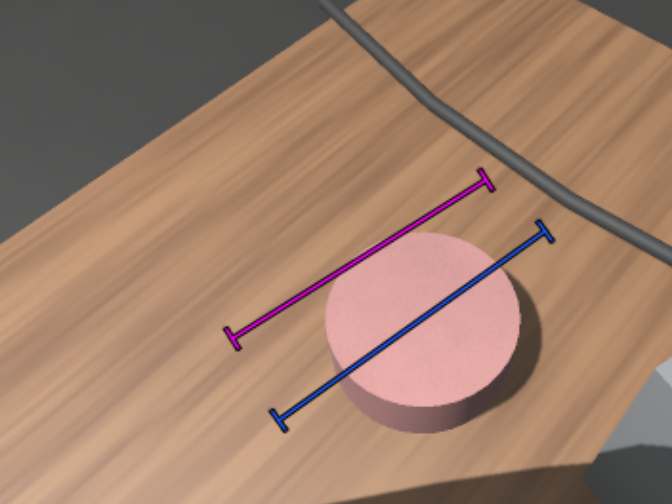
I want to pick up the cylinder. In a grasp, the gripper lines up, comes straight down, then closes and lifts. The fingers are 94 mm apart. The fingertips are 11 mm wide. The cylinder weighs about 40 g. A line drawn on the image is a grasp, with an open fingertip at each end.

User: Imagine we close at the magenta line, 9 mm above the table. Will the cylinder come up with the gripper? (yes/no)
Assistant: no
